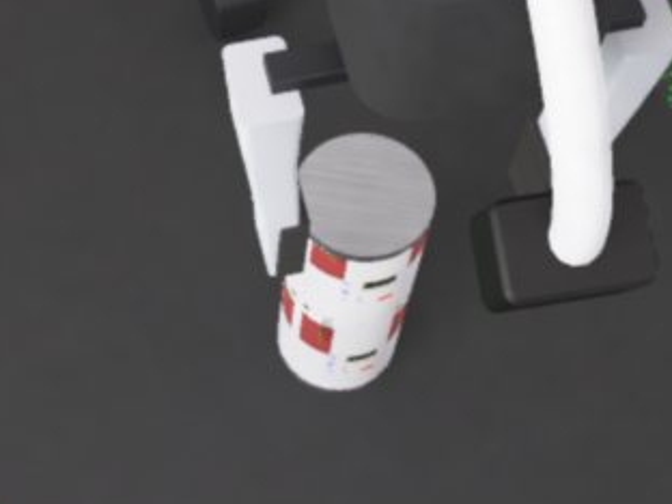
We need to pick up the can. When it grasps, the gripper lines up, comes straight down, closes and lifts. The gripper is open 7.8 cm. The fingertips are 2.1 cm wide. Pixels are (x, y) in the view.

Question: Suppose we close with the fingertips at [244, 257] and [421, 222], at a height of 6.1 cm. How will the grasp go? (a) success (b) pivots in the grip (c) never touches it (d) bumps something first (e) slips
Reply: a
